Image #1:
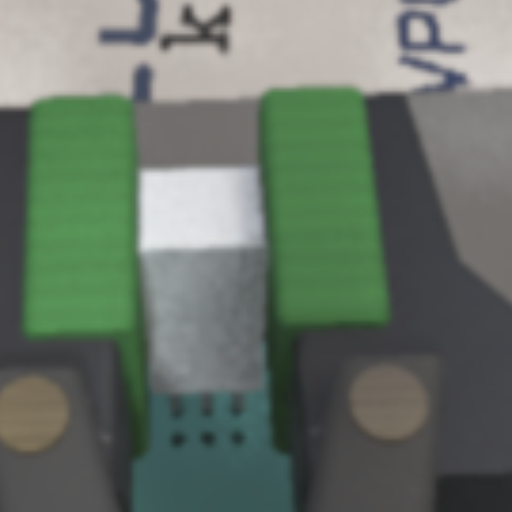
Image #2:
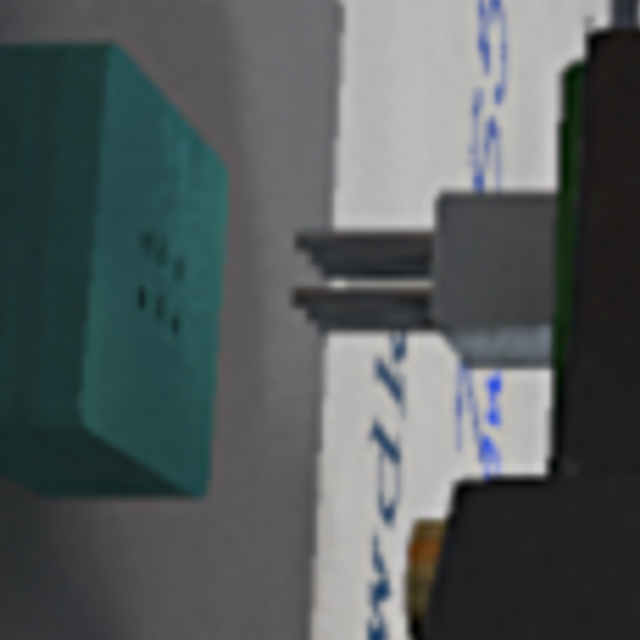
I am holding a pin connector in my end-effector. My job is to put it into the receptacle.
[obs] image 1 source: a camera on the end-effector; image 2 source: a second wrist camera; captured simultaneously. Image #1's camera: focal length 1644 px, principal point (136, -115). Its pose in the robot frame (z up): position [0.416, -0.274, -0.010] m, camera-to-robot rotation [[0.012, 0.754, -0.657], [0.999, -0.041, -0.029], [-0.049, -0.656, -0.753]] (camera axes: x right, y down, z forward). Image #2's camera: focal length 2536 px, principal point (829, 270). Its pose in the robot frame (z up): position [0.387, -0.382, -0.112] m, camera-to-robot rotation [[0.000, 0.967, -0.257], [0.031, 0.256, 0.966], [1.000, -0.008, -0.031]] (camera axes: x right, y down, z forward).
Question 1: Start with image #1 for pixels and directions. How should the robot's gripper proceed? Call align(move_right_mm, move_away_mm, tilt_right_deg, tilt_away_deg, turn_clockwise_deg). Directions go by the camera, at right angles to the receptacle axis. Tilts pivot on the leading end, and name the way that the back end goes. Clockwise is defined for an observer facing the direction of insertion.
align(0.0, 0.0, 0, 0, 0)
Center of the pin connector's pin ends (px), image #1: (206, 390)
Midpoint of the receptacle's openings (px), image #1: (207, 423)
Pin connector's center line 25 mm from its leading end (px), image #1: (202, 238)
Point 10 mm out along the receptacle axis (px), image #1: (205, 371)
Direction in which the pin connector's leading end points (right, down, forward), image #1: [0.04, 0.66, 0.75]
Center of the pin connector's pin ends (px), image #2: (308, 283)
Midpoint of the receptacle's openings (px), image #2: (162, 283)
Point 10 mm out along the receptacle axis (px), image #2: (385, 282)
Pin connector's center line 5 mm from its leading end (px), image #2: (420, 282)
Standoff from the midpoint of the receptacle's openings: 6.6 mm
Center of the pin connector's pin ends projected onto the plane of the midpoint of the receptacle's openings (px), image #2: (162, 284)
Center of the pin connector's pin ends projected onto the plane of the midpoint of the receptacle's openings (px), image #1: (207, 423)
